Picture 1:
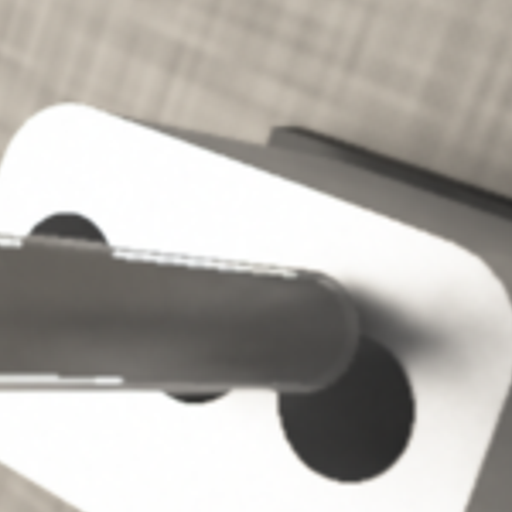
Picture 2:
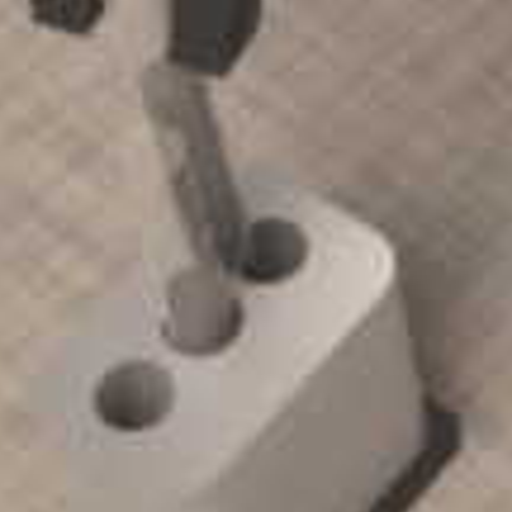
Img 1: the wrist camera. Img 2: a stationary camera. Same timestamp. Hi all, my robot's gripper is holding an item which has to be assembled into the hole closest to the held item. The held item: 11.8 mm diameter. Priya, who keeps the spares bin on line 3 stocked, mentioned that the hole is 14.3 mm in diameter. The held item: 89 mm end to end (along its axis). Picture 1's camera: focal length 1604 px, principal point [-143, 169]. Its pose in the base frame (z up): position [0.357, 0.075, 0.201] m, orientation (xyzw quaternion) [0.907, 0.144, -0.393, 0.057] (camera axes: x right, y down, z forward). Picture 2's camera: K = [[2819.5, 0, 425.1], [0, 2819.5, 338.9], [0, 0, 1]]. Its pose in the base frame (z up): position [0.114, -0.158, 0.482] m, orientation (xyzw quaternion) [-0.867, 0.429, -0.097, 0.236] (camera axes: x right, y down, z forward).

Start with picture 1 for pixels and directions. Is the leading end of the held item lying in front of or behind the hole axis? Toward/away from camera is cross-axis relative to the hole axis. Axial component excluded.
behind
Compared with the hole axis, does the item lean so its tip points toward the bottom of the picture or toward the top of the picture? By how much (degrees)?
0°
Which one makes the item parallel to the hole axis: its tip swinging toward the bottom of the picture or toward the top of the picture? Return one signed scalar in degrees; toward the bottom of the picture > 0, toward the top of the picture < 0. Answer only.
0
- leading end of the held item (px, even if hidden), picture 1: [307, 329]
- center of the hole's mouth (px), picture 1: [344, 407]
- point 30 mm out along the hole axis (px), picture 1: [160, 410]
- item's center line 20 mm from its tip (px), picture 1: [188, 321]
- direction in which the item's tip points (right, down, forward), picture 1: [0.71, 0.10, 0.70]
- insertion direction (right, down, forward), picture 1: [0.71, 0.10, 0.70]
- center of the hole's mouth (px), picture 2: [268, 251]
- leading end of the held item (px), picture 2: [222, 253]
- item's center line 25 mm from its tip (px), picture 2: [196, 169]
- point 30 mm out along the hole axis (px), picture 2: [240, 148]
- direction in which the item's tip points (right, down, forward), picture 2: [0.11, 0.53, 0.84]
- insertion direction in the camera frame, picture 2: [0.11, 0.54, 0.84]
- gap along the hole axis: 1.3 mm
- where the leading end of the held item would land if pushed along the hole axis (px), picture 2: [223, 257]
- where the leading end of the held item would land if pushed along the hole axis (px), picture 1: [314, 329]
